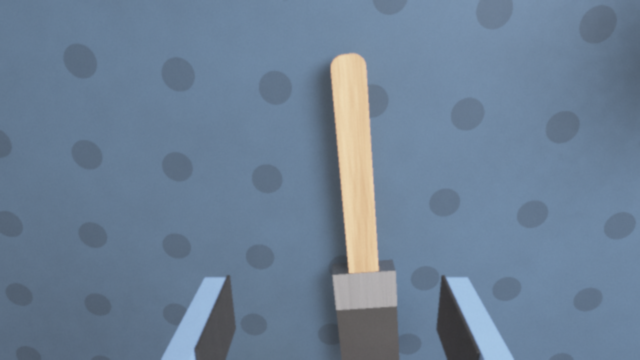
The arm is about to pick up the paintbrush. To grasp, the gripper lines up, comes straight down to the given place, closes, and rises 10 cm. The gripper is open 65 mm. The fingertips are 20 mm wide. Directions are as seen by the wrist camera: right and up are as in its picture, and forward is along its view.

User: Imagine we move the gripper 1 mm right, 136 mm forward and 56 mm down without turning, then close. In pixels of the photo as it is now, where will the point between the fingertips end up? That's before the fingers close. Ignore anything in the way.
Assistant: [328, 323]

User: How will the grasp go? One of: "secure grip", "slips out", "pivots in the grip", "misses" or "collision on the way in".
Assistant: collision on the way in

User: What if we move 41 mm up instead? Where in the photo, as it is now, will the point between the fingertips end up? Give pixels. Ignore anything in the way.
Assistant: [335, 173]

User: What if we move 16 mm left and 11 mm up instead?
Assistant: [283, 267]

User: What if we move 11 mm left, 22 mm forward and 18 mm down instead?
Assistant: [302, 332]
